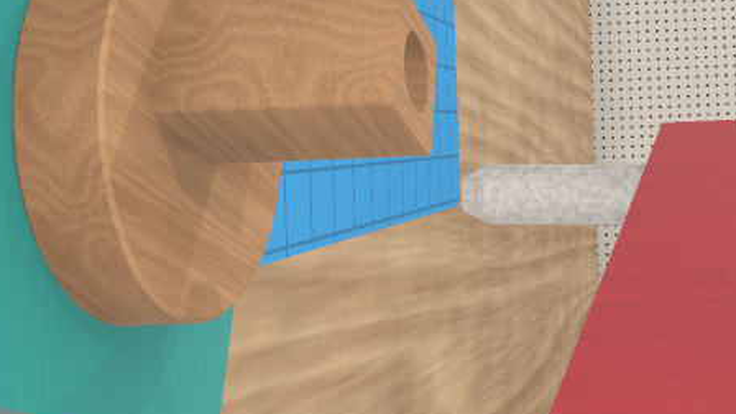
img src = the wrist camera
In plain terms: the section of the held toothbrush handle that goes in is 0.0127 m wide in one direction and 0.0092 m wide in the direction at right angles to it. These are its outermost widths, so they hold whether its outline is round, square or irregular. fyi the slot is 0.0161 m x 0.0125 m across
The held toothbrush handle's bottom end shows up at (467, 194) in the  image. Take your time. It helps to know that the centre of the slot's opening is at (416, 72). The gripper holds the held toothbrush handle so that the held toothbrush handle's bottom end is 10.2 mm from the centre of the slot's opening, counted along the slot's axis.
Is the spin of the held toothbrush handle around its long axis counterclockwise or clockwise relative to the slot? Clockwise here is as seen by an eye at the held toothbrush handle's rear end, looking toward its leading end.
Counterclockwise
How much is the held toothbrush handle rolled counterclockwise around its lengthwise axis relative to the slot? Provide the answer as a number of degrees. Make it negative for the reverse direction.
+13
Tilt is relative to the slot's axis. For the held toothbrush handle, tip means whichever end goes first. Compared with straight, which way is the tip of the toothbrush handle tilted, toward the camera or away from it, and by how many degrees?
Away from the camera, 2°
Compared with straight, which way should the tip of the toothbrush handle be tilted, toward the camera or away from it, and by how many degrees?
Toward the camera, 2°
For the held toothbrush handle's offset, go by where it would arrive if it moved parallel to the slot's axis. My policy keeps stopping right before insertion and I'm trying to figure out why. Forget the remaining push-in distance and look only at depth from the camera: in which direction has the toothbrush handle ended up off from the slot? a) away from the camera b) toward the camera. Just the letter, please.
b
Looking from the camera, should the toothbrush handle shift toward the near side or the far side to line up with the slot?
Far side
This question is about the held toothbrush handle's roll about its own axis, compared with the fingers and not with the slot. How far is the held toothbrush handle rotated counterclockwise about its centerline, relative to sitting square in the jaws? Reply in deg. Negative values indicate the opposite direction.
-31
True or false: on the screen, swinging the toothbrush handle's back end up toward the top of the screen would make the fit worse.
False
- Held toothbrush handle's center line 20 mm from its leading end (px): (592, 194)
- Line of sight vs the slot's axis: 76°
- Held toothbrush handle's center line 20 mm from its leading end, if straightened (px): (593, 189)
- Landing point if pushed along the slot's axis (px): (403, 196)
